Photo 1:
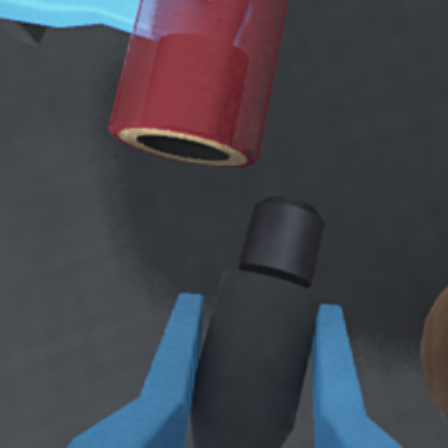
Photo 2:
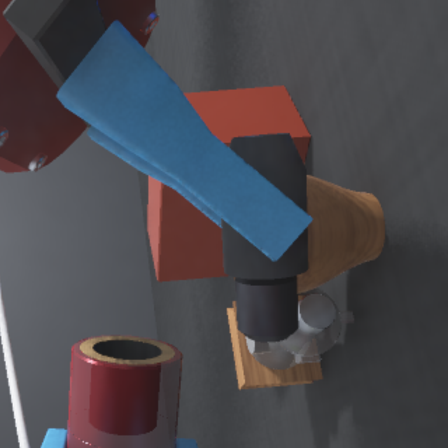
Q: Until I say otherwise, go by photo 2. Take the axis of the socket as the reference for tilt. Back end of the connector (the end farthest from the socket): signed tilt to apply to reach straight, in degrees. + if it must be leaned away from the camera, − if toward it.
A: 5°
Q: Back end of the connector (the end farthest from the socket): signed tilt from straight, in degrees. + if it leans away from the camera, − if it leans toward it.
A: -5°
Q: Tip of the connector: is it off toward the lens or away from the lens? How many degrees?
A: Away from the lens, 5°
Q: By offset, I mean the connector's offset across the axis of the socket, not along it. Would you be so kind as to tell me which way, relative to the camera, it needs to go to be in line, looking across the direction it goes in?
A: Toward the camera
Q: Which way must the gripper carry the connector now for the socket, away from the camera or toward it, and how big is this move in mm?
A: Toward the camera, 17.8 mm.
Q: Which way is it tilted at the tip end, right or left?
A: right
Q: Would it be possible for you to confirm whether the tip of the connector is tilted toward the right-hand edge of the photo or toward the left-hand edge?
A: It is tilted toward the right-hand edge.
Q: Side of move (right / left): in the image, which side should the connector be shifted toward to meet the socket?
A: Left
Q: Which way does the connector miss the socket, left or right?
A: right
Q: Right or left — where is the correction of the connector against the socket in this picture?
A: Left
